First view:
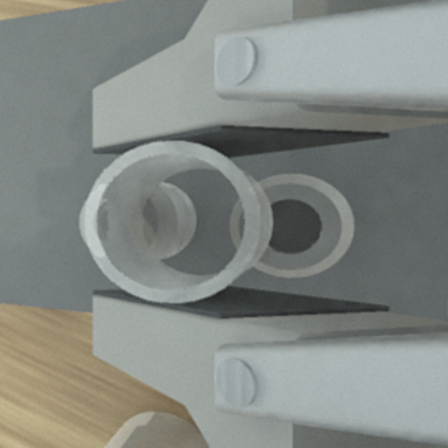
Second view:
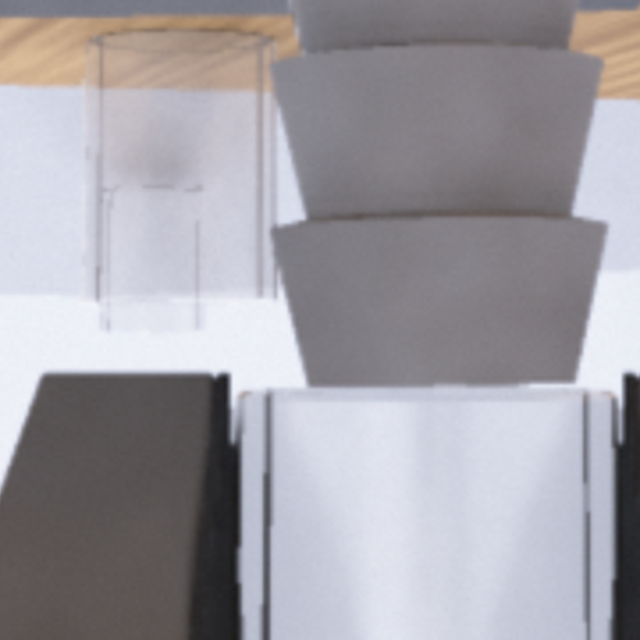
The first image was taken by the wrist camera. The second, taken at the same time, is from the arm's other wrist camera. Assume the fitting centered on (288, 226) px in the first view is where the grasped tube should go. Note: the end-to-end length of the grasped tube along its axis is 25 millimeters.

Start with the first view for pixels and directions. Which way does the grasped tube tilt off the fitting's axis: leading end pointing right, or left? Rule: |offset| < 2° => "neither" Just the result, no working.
neither
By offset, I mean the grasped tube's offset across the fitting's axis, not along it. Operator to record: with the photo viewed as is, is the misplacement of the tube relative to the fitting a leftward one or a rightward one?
Leftward
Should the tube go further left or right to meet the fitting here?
right
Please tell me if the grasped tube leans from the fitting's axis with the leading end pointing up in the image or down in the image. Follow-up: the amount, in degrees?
down, 0.8°
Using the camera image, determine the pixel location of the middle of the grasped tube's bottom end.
(198, 221)
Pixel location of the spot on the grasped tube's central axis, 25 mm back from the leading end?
(166, 221)
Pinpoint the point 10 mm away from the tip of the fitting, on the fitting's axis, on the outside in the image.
(287, 228)
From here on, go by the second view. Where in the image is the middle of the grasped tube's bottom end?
(426, 390)
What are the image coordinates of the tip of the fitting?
(441, 385)
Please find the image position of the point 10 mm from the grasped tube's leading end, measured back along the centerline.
(426, 600)
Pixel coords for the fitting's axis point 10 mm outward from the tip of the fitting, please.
(445, 616)
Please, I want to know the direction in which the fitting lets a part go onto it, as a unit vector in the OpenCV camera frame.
[-0.01, -0.97, 0.23]
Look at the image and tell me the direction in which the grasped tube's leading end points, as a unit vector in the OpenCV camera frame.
[0.00, -0.98, 0.21]
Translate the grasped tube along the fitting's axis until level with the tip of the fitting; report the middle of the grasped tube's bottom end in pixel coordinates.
(426, 383)
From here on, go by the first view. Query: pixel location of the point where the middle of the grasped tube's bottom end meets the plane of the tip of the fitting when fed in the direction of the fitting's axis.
(198, 221)
